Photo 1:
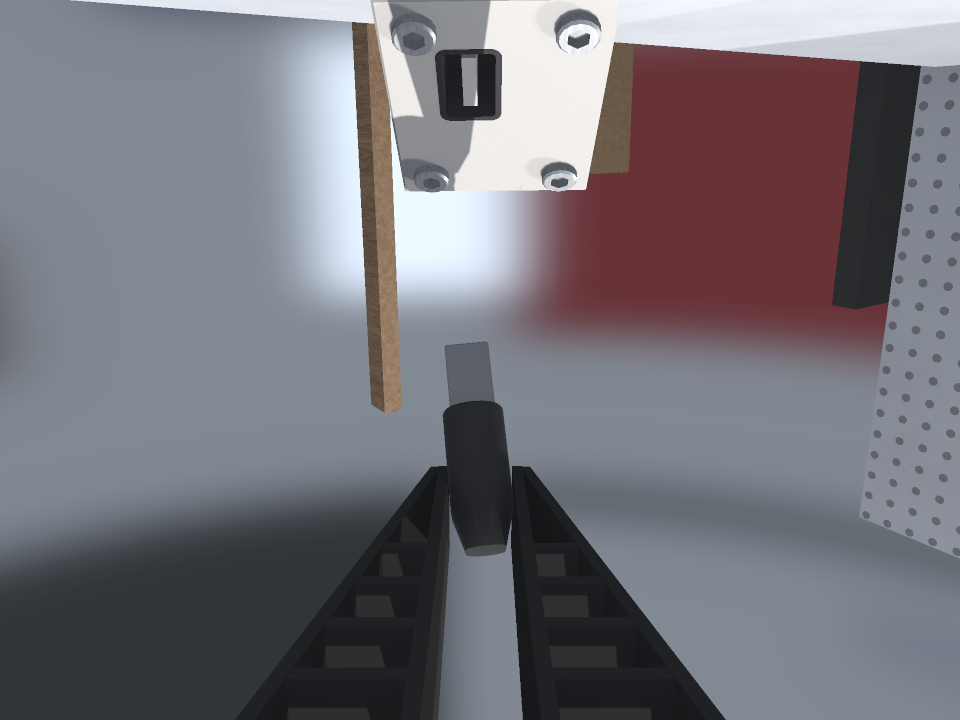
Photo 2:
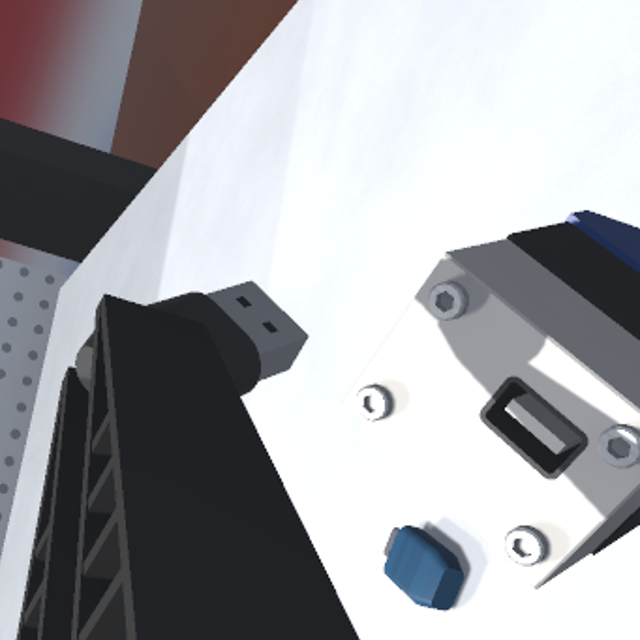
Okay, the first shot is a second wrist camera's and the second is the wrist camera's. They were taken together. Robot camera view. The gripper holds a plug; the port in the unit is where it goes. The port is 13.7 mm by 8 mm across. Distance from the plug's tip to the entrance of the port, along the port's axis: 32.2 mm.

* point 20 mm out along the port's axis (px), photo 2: [466, 457]
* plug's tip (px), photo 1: [466, 357]
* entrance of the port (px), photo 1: [469, 86]
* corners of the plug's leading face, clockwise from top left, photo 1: [444, 344], [488, 340], [487, 369], [447, 372]
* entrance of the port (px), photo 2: [532, 427]
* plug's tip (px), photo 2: [270, 324]
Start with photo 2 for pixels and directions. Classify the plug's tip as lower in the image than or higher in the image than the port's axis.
higher
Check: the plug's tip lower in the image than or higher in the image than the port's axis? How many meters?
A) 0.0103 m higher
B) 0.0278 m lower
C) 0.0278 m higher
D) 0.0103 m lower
C
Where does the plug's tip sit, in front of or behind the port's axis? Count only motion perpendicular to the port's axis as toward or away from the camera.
behind
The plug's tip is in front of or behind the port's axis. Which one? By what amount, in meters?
behind, 0.0151 m
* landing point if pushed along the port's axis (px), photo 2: [389, 294]
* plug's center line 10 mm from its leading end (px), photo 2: [224, 340]
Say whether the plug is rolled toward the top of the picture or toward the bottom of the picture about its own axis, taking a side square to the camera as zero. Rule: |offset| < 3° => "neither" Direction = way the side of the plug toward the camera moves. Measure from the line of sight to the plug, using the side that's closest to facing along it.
up
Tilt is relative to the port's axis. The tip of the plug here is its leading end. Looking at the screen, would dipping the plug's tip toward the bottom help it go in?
Yes
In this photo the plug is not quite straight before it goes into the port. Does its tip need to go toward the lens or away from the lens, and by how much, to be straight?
Away from the lens, 5.0°
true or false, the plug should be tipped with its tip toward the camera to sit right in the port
false
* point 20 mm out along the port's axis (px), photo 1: [468, 195]
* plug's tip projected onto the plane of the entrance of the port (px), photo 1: [467, 203]
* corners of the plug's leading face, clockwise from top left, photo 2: [252, 278], [310, 335], [289, 371], [233, 314]
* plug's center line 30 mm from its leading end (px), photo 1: [483, 527]
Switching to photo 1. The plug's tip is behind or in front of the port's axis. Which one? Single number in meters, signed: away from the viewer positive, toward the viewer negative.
+0.0317
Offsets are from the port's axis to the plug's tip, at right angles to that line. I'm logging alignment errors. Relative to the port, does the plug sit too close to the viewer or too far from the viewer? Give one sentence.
It sits too far from the viewer.
